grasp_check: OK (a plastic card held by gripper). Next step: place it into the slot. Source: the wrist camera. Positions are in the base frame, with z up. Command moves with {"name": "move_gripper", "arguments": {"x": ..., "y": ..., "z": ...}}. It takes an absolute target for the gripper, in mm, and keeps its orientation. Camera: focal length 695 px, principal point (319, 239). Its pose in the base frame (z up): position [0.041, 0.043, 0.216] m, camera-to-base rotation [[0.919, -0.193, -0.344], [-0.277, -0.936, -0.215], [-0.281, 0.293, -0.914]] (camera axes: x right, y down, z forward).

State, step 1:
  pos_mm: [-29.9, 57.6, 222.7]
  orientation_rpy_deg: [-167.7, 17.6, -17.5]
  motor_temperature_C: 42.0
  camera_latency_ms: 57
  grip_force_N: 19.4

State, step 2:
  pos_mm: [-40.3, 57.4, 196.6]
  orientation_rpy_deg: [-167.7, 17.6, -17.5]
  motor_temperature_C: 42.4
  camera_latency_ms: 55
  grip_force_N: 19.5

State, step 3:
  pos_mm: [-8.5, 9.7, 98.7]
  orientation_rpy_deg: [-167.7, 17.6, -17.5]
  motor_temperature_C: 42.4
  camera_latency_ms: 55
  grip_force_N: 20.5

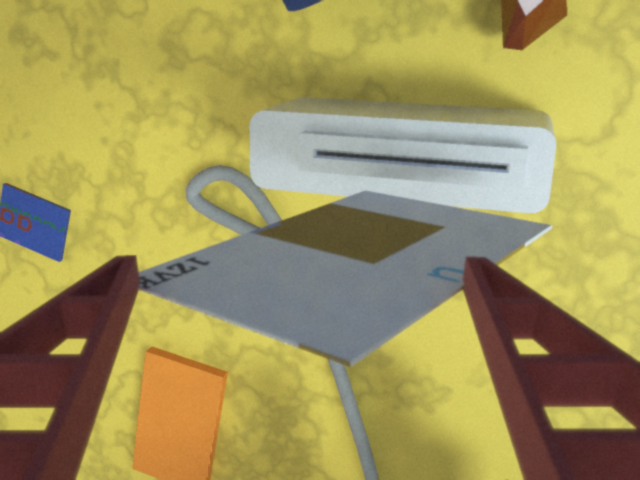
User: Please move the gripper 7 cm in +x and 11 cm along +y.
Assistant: {"name": "move_gripper", "arguments": {"x": 61.5, "y": 119.7, "z": 98.7}}
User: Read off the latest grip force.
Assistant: 20.5 N
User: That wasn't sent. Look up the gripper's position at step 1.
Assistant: [-29.9, 57.6, 222.7]
